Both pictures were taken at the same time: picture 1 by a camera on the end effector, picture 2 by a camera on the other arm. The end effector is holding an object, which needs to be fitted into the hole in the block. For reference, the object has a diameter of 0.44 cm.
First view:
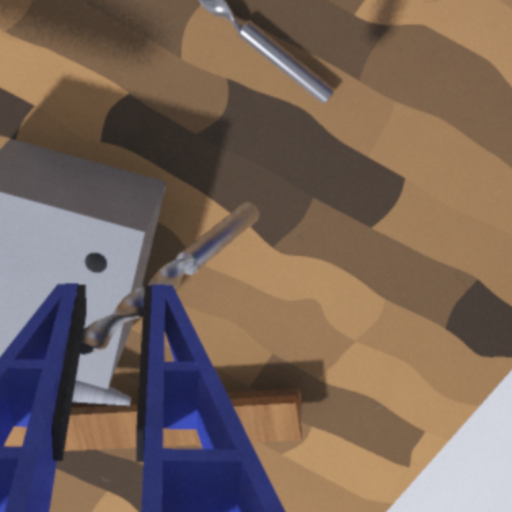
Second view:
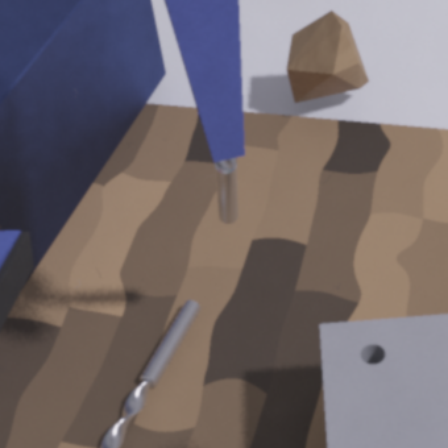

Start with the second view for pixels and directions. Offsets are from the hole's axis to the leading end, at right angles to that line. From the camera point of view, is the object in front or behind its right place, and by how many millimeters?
Behind, 31 mm
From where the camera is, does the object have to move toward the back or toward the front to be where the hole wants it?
front
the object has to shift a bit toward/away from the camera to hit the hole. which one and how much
toward, 31 mm
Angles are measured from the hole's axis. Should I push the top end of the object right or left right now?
Left
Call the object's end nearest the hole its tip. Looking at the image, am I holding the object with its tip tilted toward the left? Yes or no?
Yes
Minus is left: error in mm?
-27 mm
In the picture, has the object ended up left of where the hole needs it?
Yes
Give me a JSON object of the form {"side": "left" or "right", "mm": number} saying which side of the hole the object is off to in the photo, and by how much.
{"side": "left", "mm": 27}
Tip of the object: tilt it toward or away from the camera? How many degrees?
Toward, 21°
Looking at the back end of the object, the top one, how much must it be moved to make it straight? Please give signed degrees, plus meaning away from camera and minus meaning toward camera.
+21°
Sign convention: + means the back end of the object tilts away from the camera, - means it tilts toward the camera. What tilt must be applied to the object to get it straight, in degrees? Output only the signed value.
+21
